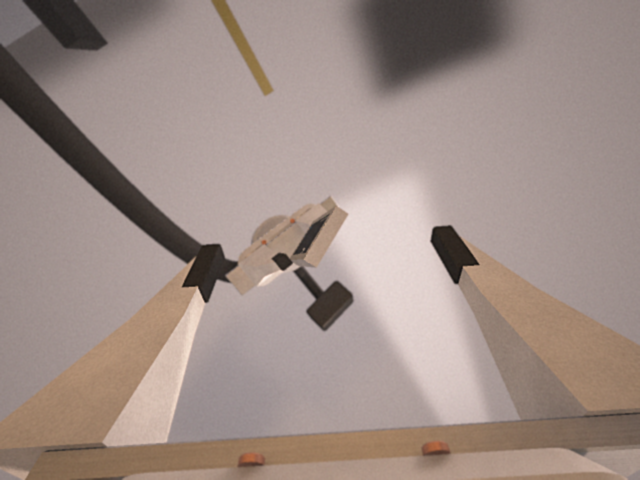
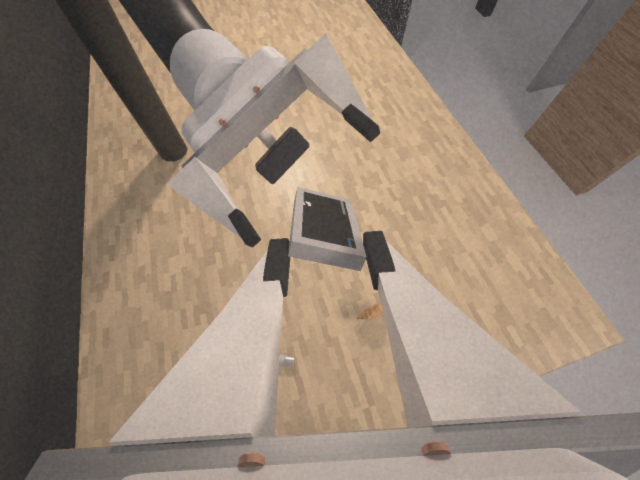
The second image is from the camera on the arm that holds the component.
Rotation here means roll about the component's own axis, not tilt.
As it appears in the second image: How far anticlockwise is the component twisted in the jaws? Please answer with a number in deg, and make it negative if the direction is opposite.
-20

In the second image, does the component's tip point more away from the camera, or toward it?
Away

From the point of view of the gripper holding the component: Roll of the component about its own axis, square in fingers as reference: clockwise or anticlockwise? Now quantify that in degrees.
20° clockwise

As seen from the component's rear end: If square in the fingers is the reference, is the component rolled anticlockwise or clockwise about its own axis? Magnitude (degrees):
20° clockwise

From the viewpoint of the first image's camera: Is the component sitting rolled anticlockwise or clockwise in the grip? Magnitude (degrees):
20° anticlockwise
